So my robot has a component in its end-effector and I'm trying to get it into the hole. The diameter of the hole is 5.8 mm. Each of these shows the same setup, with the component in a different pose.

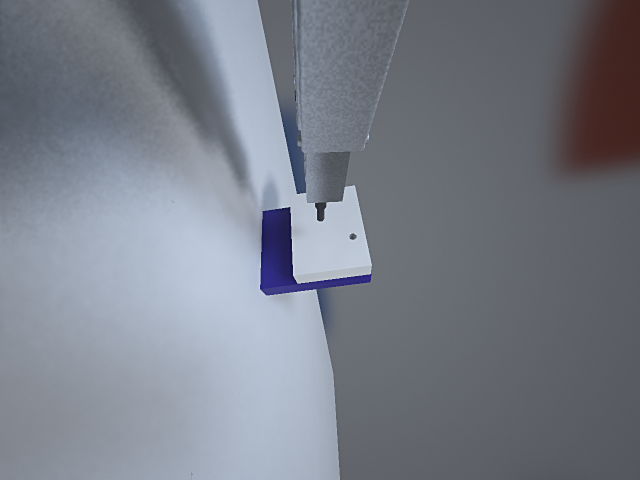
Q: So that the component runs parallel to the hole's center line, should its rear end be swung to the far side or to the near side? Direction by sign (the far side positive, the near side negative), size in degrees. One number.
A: -2
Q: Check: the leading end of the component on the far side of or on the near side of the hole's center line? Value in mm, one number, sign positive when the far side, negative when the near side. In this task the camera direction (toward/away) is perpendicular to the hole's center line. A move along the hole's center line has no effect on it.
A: 5
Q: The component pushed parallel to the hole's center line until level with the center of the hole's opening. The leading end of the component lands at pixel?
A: (323, 234)

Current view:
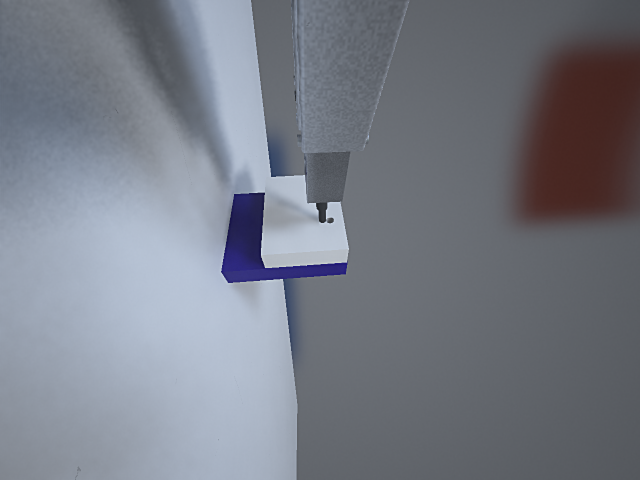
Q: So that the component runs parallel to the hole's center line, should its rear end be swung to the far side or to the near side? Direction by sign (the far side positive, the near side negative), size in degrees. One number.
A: 2
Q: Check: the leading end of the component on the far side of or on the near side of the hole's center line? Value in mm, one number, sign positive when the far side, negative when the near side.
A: -1
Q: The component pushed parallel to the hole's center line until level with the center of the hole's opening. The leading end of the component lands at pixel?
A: (322, 220)

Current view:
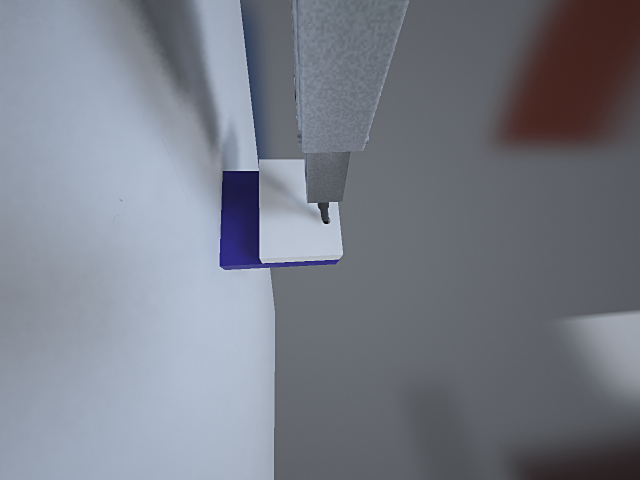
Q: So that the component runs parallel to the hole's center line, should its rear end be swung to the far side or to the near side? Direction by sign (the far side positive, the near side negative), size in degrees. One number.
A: -12
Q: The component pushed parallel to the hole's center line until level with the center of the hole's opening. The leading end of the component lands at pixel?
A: (324, 220)

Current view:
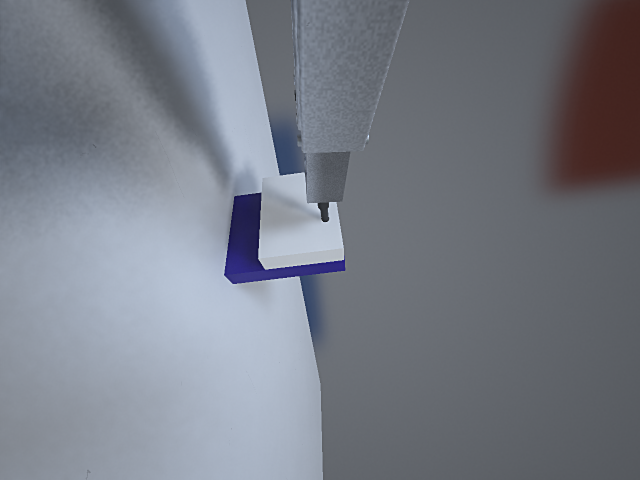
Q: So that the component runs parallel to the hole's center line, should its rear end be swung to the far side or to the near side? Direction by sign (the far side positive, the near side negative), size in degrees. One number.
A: 0
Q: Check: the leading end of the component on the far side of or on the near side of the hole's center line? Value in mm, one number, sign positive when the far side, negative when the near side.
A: 0
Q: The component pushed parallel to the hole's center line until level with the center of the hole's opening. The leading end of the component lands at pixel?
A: (325, 218)

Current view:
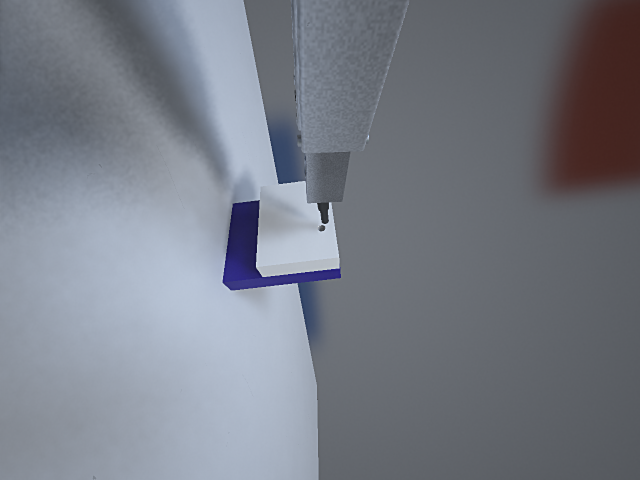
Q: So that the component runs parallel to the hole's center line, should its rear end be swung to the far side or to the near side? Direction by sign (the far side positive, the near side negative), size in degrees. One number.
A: -3
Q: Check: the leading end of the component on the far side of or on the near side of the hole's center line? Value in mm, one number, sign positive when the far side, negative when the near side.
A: 0
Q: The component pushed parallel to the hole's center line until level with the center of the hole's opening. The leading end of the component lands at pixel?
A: (325, 227)
